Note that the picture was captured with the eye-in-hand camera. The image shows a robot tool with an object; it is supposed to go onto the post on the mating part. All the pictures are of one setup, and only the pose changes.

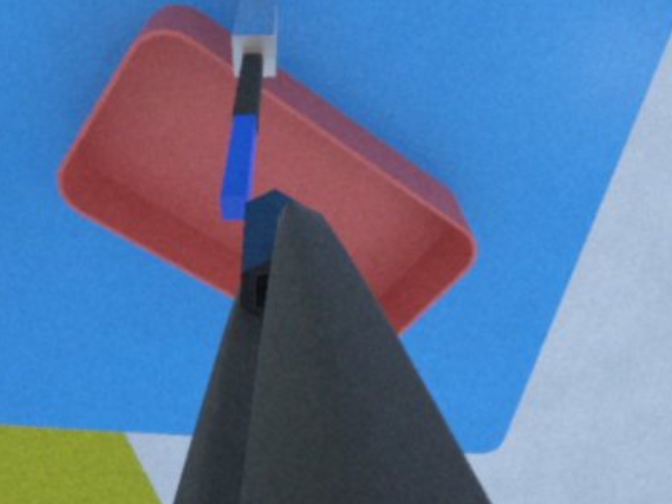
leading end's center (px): [273, 218]

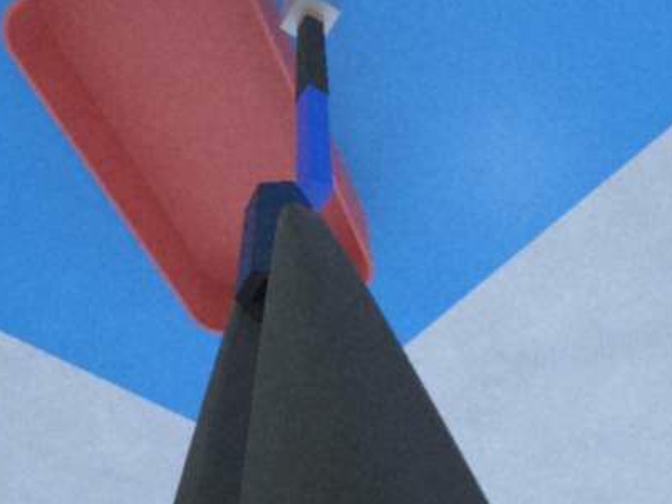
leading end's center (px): [278, 205]

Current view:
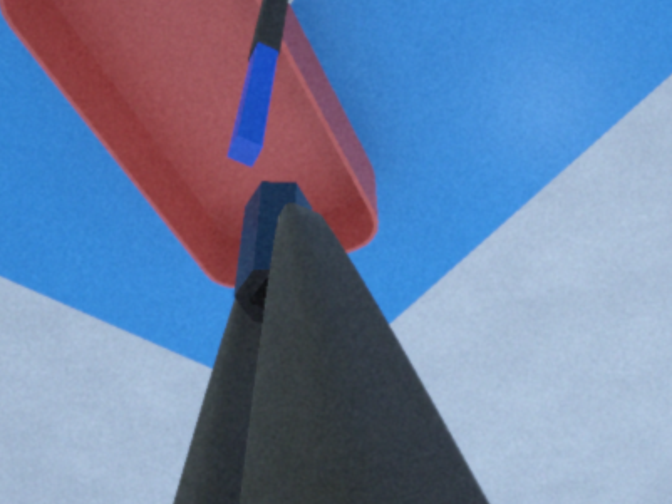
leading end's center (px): [278, 206]

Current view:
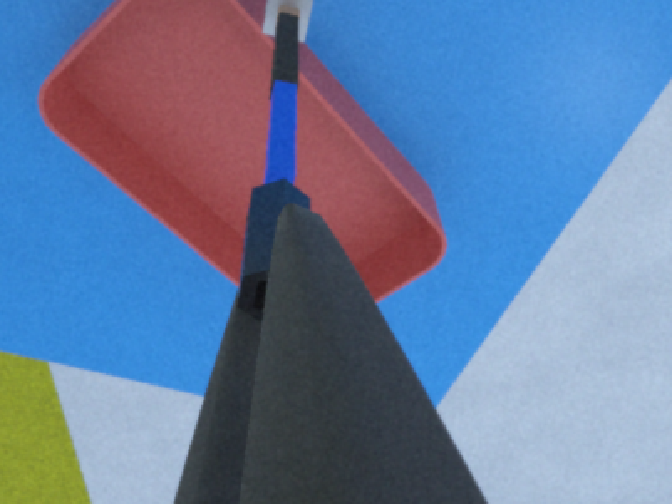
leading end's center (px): [278, 205]

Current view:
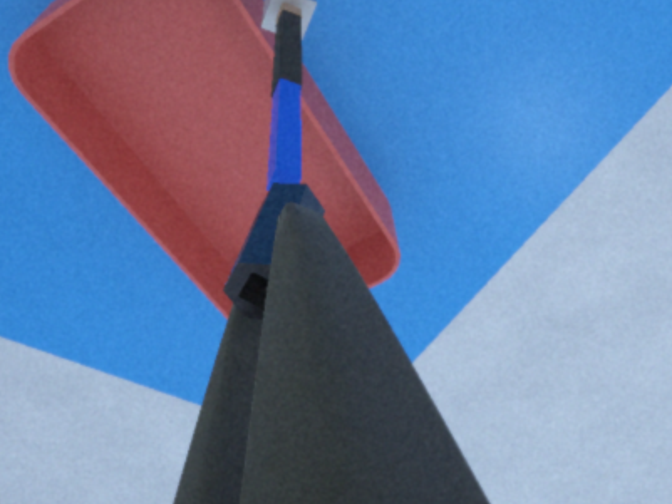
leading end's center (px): [292, 208]

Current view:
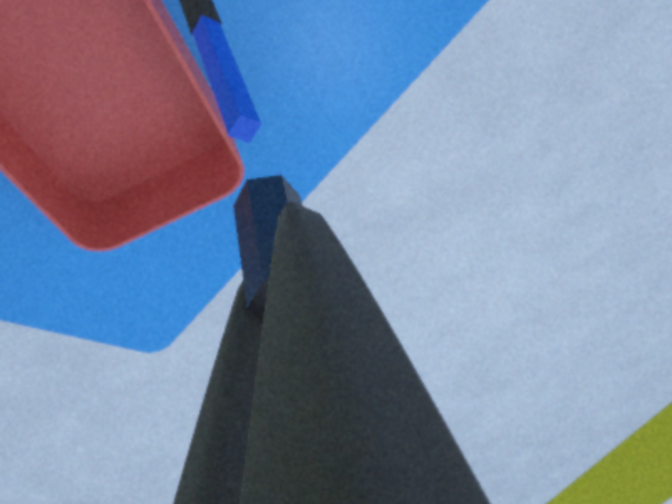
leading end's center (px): [266, 199]

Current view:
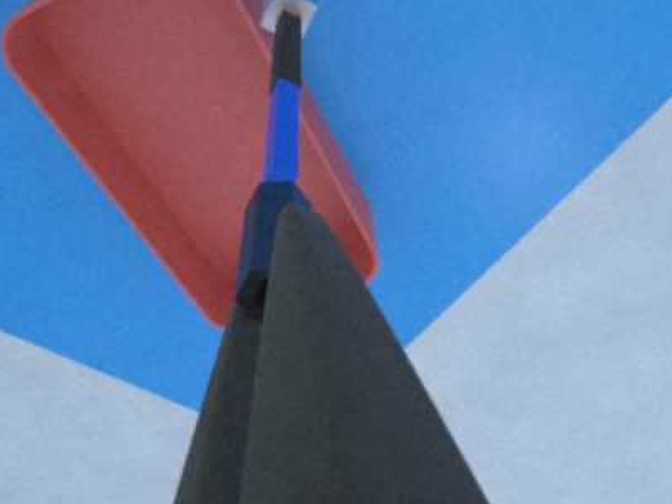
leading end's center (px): [278, 205]

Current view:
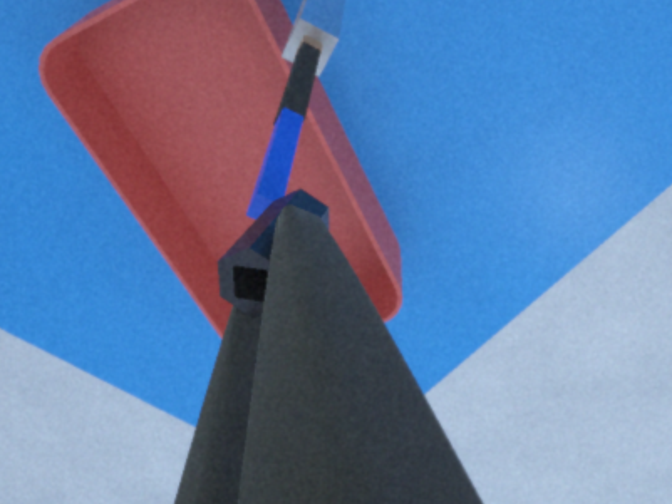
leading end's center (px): [301, 218]
